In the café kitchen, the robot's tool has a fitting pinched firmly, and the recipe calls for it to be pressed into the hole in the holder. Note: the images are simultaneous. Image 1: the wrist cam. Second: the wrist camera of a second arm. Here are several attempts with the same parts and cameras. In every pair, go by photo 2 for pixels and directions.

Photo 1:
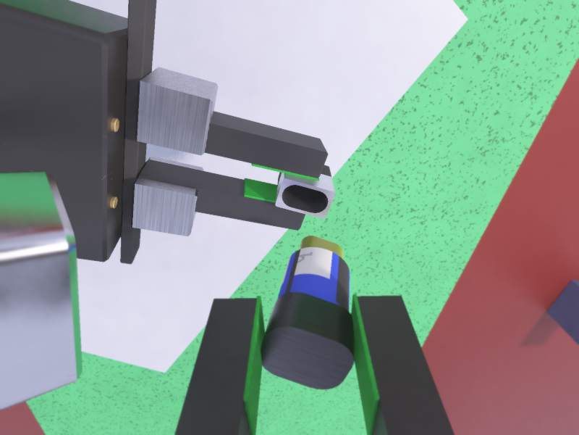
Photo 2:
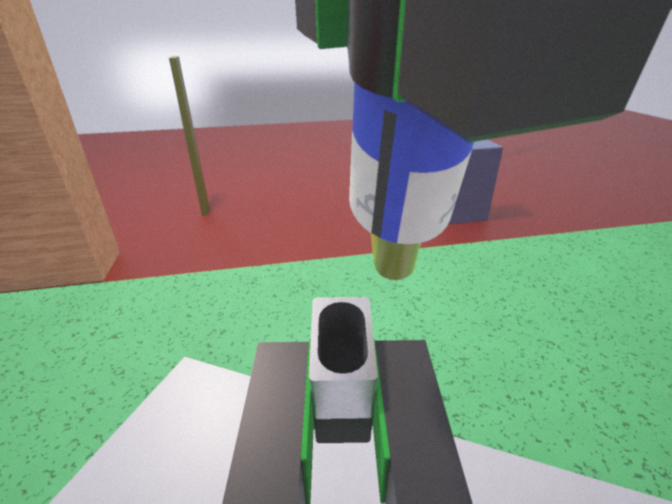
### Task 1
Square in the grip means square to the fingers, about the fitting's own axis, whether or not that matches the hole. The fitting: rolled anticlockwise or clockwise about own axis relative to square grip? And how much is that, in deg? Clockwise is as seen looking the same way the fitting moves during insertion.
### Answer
clockwise, 19 degrees
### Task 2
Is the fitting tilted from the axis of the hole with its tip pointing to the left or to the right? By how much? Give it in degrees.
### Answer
left, 2 degrees
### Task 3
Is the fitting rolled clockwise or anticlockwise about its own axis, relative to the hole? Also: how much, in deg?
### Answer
0 degrees
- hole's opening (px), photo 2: (342, 334)
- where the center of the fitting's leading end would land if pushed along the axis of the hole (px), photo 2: (386, 300)
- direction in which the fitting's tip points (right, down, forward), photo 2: [0.00, 0.66, 0.75]

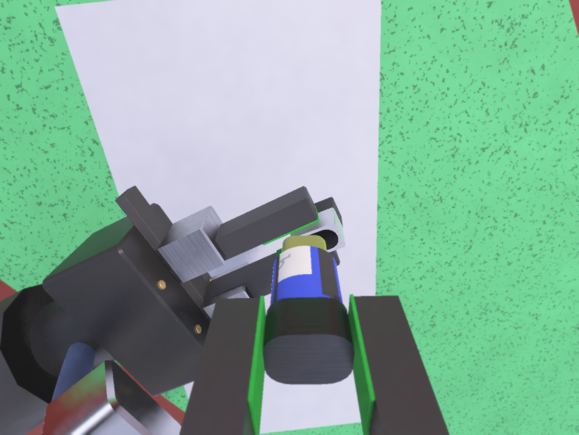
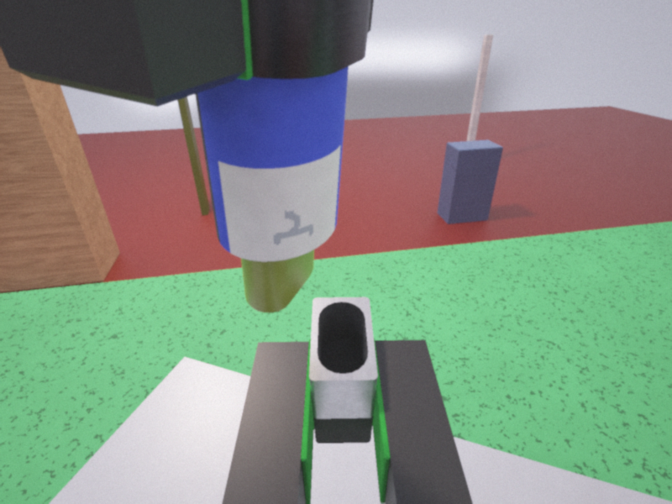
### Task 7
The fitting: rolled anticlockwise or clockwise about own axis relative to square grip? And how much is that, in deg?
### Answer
0 degrees
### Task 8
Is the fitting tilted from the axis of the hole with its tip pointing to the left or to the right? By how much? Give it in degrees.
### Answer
left, 4 degrees
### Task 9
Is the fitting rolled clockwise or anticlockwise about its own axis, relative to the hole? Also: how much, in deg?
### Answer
clockwise, 24 degrees
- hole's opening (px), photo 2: (342, 334)
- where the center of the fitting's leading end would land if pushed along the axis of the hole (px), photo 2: (289, 338)
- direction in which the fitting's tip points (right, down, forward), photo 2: [-0.06, 0.79, 0.61]

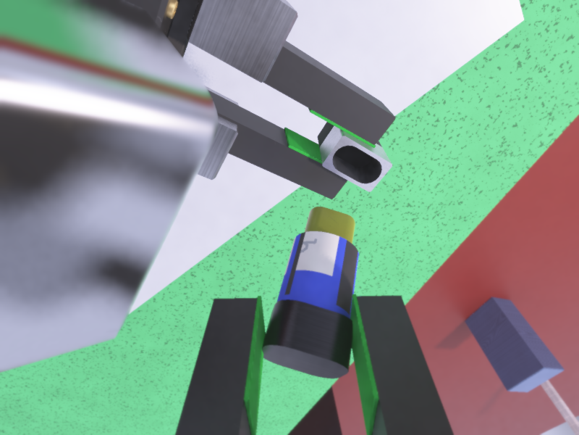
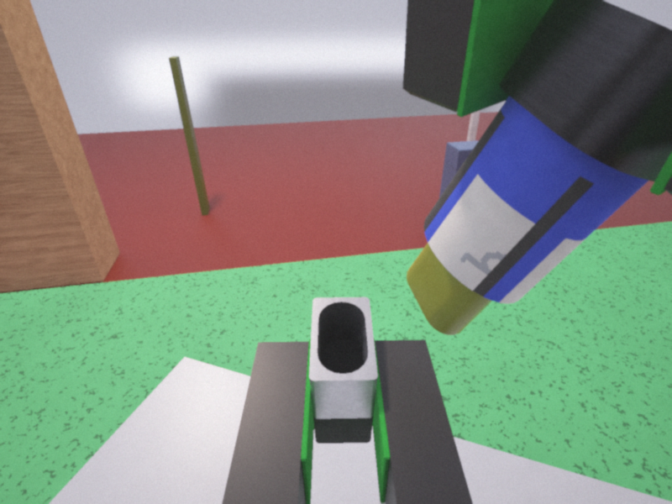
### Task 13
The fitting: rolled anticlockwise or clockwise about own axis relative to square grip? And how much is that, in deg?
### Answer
clockwise, 13 degrees
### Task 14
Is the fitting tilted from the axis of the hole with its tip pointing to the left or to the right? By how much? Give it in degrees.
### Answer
left, 22 degrees
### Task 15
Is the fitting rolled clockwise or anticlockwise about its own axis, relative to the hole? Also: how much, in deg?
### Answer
anticlockwise, 17 degrees
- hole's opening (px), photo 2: (342, 334)
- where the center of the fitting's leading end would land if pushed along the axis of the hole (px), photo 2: (425, 331)
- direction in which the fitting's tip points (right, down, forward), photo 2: [-0.36, 0.69, 0.63]

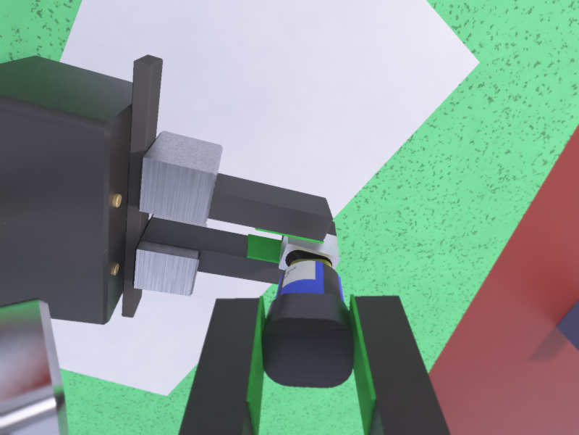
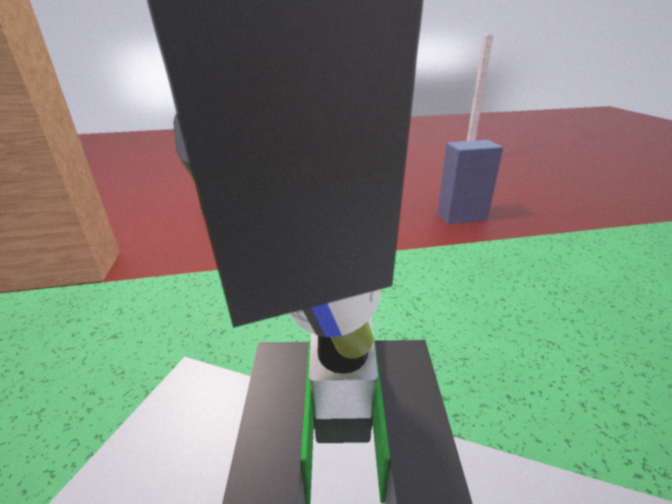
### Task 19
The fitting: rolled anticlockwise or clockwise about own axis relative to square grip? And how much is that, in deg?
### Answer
clockwise, 1 degree
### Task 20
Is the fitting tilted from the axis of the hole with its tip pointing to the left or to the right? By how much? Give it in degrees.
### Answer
right, 14 degrees
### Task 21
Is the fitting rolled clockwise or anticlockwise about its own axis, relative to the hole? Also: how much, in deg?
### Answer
anticlockwise, 19 degrees
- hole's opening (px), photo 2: (342, 334)
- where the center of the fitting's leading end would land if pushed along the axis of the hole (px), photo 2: (347, 329)
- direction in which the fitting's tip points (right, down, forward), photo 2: [0.25, 0.67, 0.70]

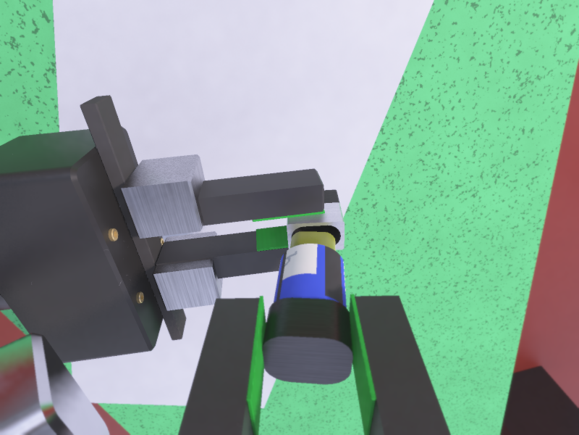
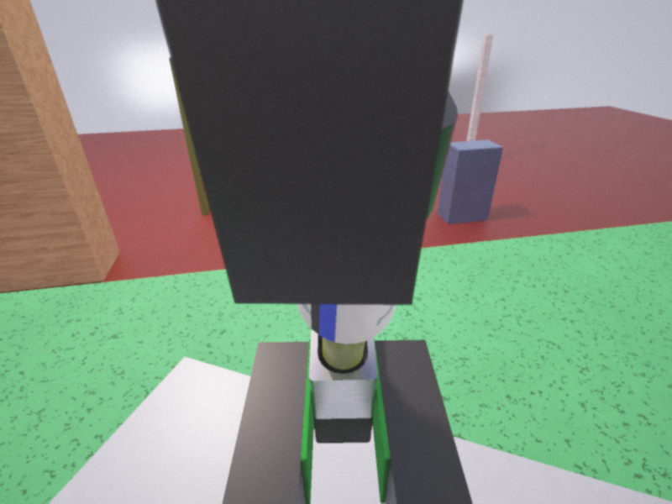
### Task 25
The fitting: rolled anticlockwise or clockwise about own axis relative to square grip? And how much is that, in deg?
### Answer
0 degrees
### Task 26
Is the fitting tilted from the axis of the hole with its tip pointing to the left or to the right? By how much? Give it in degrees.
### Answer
left, 3 degrees
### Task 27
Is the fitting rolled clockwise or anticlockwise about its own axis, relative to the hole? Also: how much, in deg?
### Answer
clockwise, 2 degrees
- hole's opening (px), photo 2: (342, 334)
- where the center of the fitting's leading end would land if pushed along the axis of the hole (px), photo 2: (342, 338)
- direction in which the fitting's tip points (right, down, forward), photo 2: [-0.03, 0.72, 0.69]
